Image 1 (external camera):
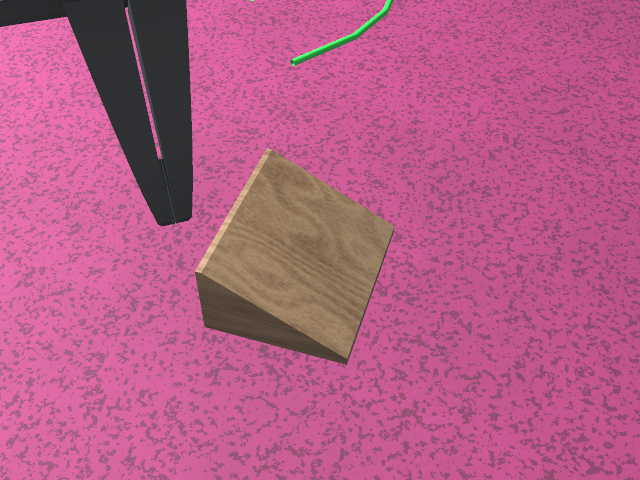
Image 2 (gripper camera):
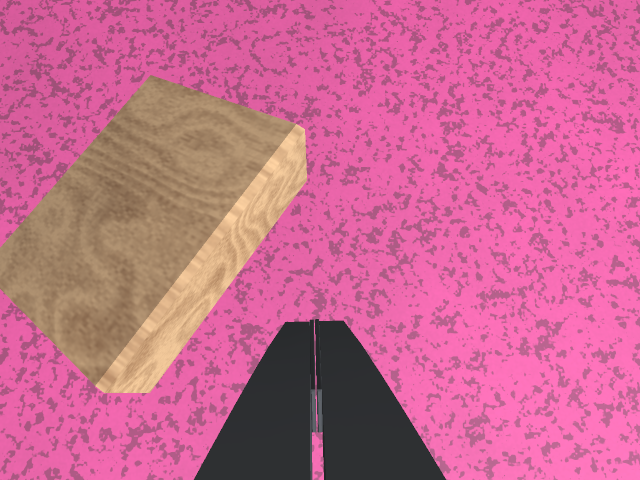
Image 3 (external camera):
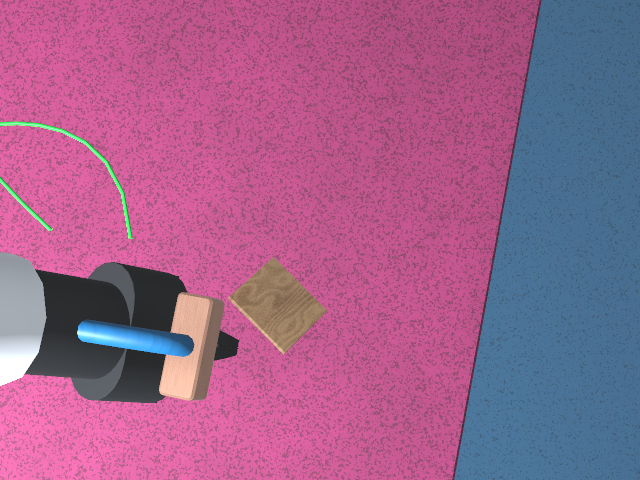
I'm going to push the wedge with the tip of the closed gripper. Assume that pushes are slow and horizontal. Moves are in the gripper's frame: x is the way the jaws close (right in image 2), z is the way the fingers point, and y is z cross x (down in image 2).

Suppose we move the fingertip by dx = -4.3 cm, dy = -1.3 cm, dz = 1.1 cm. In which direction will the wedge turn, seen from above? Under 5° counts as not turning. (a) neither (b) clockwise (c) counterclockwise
b

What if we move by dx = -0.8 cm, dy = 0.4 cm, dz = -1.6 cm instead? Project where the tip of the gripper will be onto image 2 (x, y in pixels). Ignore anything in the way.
[271, 404]

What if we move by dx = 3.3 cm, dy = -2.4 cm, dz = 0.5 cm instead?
[480, 214]
